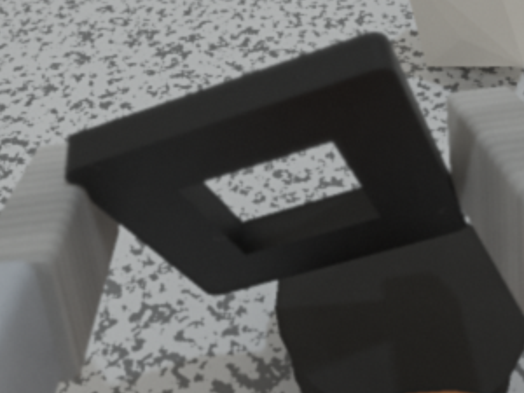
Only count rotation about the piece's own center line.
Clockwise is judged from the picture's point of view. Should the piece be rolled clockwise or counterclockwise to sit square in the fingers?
Clockwise
